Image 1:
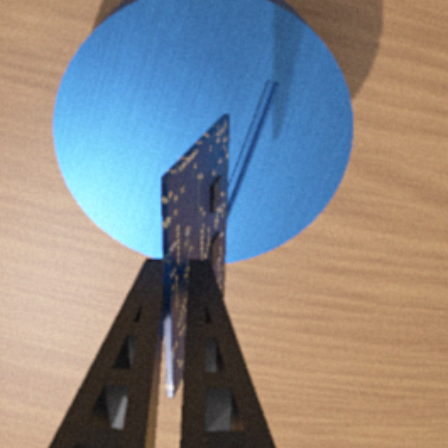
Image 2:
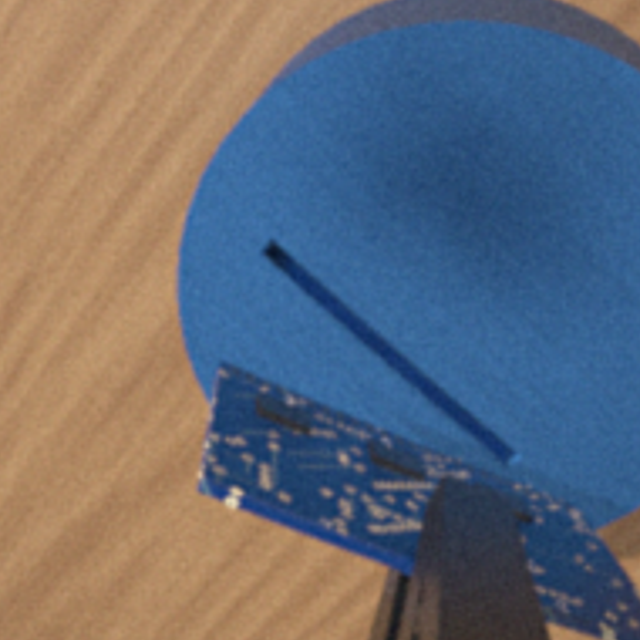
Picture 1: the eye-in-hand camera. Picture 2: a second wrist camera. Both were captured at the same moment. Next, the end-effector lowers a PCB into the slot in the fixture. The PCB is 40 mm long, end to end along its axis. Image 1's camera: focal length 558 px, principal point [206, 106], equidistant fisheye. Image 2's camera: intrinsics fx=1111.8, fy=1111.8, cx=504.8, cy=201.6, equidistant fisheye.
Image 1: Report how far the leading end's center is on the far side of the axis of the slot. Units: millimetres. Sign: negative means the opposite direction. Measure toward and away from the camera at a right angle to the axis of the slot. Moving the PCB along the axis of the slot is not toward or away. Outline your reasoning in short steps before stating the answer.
Image 1: leading end at [224, 212], slot at [243, 162]
Image 2: leading end at [403, 443], slot at [392, 360]
Let g be the gap along the axis, d the offset away from image 1's camera, and s the offset to the right in image 1
s ≈ -6.4 mm
In image 1 it looks 11.6 mm out along the axis: 0.44 g + 0.9 d + 0.04 s = 11.6
In image 2 it looks 10.0 mm out along the axis: 0.48 g - 0.14 d + 0.86 s = 10.0
Solving: g = 31.6 mm, d = -2.3 mm
=> -2.3
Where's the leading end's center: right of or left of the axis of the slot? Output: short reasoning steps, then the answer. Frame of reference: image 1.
Leading end at [224, 212], slot at [243, 162]
Gap along the axis ≈ 31.6 mm
Pushed straight in, it lands at [221, 156]
Its miss has a component of 21.5 px left
Scale that way ≈ 3.35 px/mm
Offset = 21.5 / 3.35 = 6.4 mm
=> Left
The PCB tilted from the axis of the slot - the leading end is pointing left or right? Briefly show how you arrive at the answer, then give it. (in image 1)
Leading end at [224, 212]
30 mm back along its center line: [184, 275]
If it were straight, that would be at [228, 288]
The difference has a component of 42.2 px left
At about 4.99 px/mm, that's 42.2 / 4.99 = 8.5 mm
Its rear end leans asin(8.5 / 30) = 16° that way, so its leading end points right
=> Right
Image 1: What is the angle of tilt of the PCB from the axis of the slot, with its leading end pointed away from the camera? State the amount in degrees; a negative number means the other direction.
7
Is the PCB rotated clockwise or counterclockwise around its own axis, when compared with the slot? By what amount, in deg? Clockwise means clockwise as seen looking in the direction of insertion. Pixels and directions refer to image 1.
18 deg counterclockwise
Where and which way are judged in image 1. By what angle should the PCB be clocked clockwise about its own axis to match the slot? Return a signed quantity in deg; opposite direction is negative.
18
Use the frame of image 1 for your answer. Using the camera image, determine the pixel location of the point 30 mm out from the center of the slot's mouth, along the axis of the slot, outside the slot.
[250, 214]
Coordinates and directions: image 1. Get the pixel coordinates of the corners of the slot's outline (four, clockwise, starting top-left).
[268, 82], [277, 84], [220, 232], [212, 230]
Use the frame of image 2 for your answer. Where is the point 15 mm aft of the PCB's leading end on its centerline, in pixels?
[419, 486]
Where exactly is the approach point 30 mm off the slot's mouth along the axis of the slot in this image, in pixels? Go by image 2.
[371, 469]
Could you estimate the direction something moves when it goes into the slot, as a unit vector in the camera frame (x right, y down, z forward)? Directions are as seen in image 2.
[0.00, -0.34, 0.94]
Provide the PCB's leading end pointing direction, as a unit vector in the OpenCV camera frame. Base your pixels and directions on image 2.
[-0.21, -0.12, 0.97]
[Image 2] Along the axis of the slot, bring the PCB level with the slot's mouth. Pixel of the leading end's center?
[421, 331]
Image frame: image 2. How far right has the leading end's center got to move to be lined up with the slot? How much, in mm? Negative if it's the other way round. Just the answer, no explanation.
-3.5
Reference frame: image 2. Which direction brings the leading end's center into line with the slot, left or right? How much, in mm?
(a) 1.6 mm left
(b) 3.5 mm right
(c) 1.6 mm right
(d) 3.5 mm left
d
